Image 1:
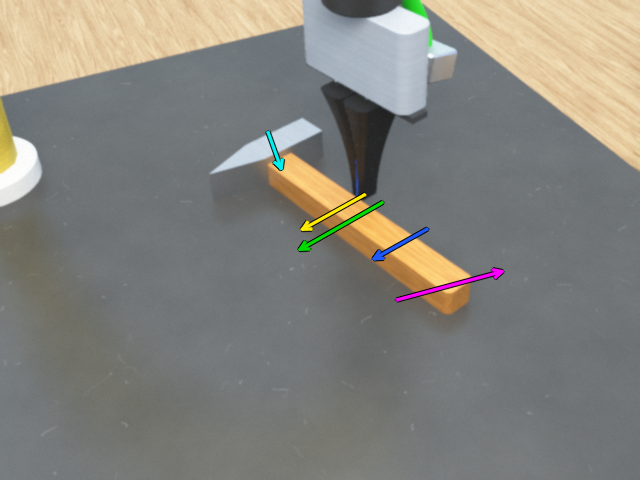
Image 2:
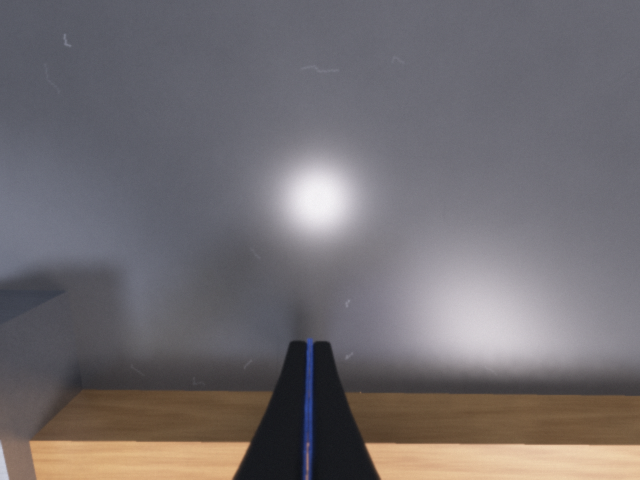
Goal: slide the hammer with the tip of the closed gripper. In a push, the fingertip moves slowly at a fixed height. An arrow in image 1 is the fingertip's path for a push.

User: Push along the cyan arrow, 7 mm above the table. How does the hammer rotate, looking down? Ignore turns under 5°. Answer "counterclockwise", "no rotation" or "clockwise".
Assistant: no rotation
